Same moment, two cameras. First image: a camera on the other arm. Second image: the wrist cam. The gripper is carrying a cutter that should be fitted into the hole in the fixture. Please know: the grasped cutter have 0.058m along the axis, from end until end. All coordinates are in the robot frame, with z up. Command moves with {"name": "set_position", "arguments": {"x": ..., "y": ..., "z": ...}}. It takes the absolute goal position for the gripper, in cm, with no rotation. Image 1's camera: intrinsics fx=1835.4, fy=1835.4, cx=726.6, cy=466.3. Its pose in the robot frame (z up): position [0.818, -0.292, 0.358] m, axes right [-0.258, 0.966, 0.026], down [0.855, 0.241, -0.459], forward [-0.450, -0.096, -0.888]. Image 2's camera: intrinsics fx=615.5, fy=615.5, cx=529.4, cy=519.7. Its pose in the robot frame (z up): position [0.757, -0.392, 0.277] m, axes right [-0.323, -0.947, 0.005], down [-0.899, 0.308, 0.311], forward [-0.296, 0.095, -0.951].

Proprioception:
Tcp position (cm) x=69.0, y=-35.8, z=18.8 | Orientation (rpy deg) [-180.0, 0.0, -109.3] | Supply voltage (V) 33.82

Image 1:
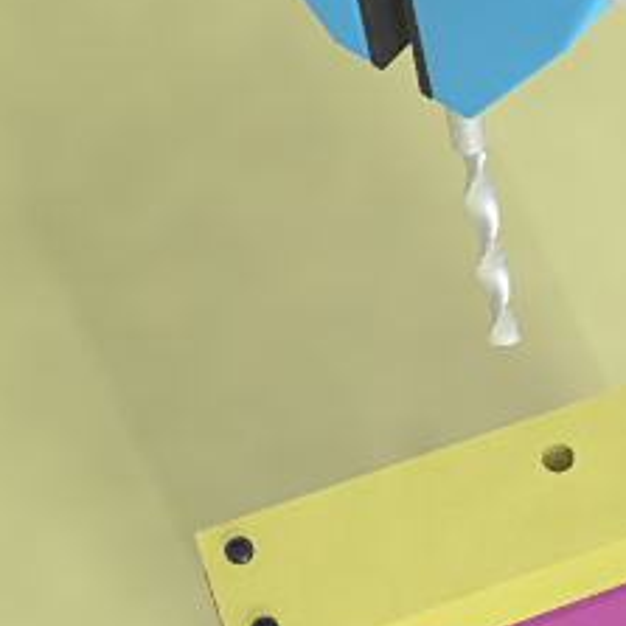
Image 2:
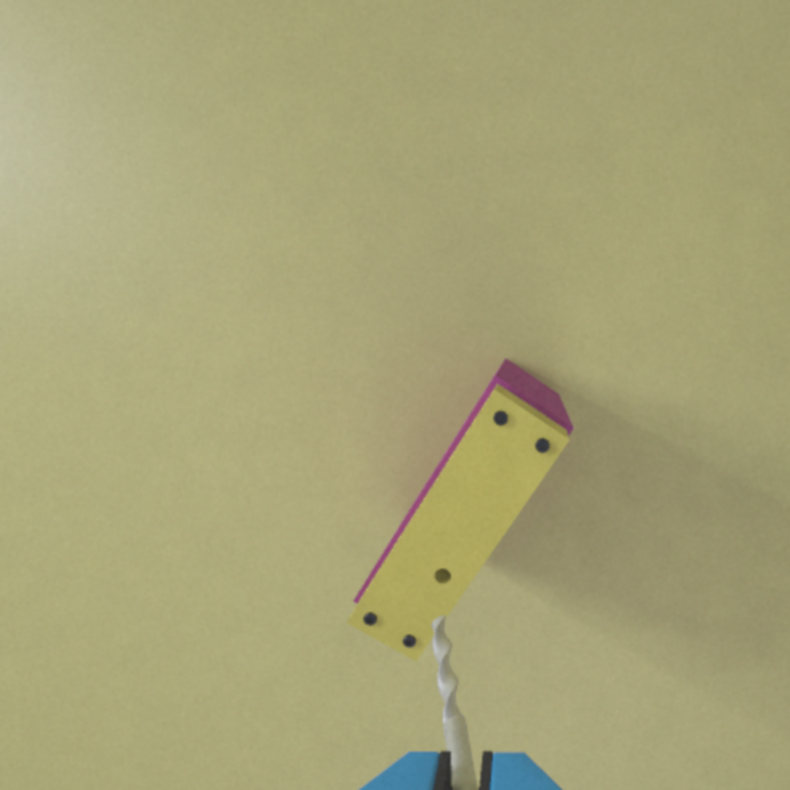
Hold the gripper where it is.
{"name": "set_position", "arguments": {"x": 69.0, "y": -35.8, "z": 18.8}}
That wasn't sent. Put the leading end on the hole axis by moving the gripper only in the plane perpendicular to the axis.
{"name": "set_position", "arguments": {"x": 68.8, "y": -35.3, "z": 18.8}}
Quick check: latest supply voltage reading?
33.82 V
